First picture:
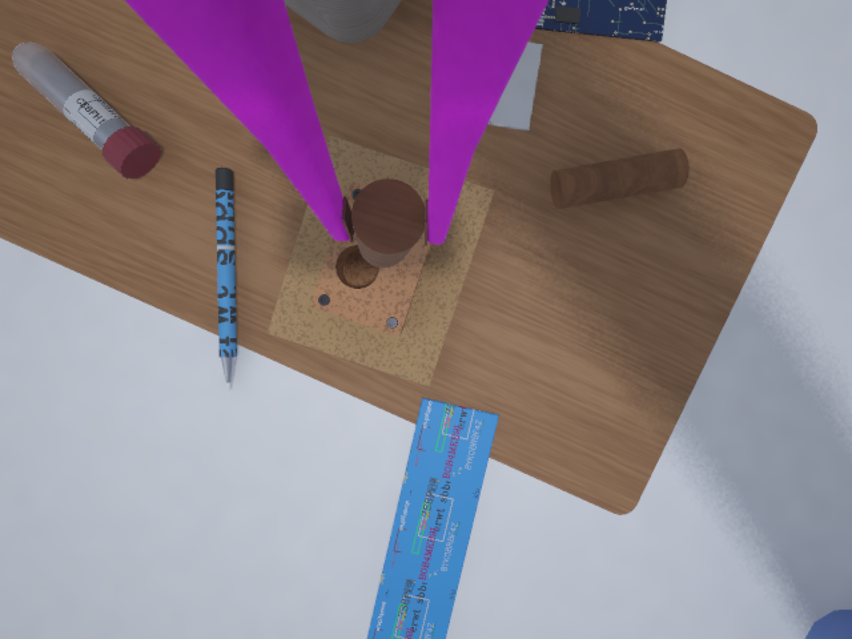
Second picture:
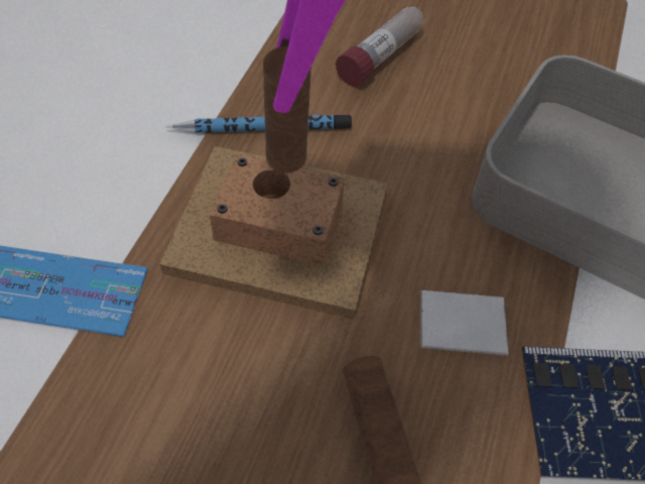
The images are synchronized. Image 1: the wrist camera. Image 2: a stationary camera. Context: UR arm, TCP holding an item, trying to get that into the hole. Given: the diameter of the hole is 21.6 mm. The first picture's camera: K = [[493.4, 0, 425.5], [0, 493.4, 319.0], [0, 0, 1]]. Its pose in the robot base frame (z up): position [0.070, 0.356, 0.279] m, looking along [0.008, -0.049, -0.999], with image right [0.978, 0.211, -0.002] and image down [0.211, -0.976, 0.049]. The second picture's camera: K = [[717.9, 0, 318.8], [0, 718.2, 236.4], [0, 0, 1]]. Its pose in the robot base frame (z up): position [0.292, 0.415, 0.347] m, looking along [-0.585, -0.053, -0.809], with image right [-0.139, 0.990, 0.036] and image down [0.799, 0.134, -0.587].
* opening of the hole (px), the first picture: (357, 267)
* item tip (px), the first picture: (383, 242)
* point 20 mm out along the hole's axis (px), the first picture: (351, 264)
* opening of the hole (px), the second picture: (271, 184)
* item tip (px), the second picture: (286, 156)
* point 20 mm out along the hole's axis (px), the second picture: (270, 160)
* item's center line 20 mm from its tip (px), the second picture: (286, 131)
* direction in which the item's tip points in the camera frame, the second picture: [-0.05, 0.49, 0.87]
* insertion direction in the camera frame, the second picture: [-0.04, 0.59, 0.81]
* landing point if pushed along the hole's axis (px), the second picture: (286, 206)
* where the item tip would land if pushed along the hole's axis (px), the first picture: (390, 251)
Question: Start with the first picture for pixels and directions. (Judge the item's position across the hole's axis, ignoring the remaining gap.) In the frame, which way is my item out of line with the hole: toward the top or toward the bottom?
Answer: top
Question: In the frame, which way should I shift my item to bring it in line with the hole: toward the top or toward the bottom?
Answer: bottom
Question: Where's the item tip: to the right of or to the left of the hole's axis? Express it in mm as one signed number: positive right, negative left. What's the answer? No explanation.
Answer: +17
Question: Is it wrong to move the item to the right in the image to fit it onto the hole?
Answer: Yes
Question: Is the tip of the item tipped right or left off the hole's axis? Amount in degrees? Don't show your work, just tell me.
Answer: 6.4° left
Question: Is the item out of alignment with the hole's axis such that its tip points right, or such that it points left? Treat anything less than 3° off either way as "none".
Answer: left
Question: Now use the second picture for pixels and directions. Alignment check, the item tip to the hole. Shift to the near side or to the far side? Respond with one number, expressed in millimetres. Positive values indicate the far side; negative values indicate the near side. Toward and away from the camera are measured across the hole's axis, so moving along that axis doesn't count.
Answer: +16
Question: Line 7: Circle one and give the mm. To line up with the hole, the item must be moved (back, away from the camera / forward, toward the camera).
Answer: Back, away from the camera, 16 mm
